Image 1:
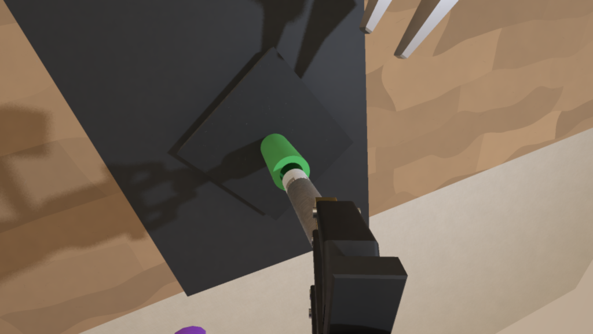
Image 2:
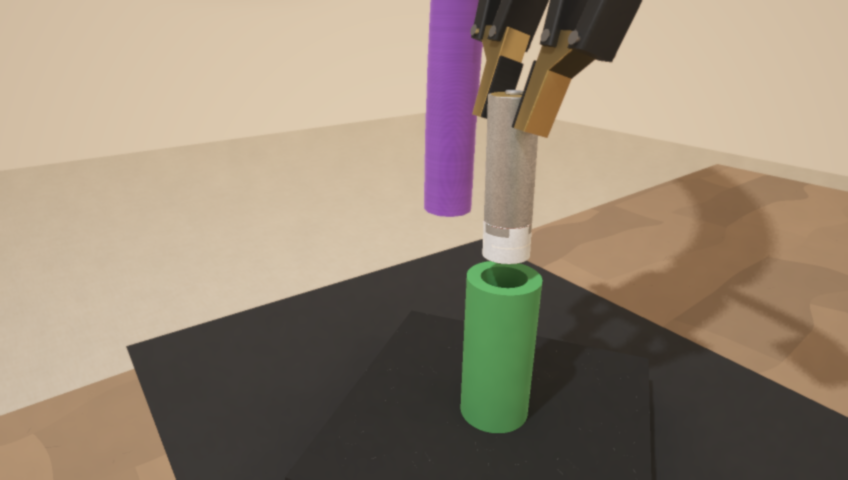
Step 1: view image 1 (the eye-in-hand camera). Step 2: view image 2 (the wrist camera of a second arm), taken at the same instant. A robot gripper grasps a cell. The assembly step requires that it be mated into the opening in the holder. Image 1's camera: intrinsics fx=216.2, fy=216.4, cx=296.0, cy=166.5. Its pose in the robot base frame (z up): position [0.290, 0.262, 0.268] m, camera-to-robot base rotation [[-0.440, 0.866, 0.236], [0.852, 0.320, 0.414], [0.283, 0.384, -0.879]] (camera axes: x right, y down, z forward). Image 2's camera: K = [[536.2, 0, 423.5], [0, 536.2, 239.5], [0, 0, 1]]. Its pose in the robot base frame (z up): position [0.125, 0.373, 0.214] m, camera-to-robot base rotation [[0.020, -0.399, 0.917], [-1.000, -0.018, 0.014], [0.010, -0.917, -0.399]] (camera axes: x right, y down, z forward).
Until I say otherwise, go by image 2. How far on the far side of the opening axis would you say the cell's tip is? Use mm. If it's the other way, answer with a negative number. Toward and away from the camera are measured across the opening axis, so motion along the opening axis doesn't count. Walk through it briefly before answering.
Image 2: tip at (506, 255), opening at (504, 276)
Image 1: tip at (294, 179), opening at (291, 173)
Let g be the gap along the axis, d the offset away from image 2's camera, and s the offset to the right in image 2
s ≈ 0.0 mm
In image 2 it looks 9.8 mm out along the axis: 0.89 g + 0.45 d = 9.8
In image 1 it looks -0.8 mm across the axis (right is positive): -0.9 d - 0.43 s = -0.8
Solving: g = 10.6 mm, d = 0.9 mm
Answer: 0.9

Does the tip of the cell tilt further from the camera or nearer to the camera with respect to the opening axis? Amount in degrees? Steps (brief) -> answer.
Tip at (506, 255)
50 mm back along its center line: (511, 143)
If it were straight, that would be at (514, 144)
The difference has a component of 0.9 px further from the camera
At about 0.56 px/mm, that's 0.9 / 0.56 = 1.6 mm
Its tail end leans asin(1.6 / 50) = 2° that way, so its tip points nearer to the camera
Answer: 2 degrees nearer

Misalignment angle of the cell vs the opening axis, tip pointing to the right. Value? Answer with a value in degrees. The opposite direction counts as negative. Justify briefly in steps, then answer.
Tip at (506, 255)
50 mm back along its center line: (511, 143)
If it were straight, that would be at (514, 144)
The difference has a component of 3.0 px to the left
At about 2.45 px/mm, that's 3.0 / 2.45 = 1.2 mm
Its tail end leans asin(1.2 / 50) = 1° that way, so its tip points to the right
Answer: 1

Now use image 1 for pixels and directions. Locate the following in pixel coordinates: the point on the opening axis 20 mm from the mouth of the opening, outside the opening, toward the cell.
(298, 184)

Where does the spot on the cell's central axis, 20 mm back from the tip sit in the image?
(301, 192)

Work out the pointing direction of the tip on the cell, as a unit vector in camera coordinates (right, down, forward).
[-0.28, -0.42, 0.86]

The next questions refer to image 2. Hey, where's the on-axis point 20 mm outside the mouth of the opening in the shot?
(507, 236)

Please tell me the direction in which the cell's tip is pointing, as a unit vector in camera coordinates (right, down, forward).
[0.01, 0.93, 0.37]

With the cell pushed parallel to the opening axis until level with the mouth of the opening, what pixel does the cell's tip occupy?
(504, 276)

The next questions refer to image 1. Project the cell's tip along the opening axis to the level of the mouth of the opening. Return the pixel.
(291, 174)
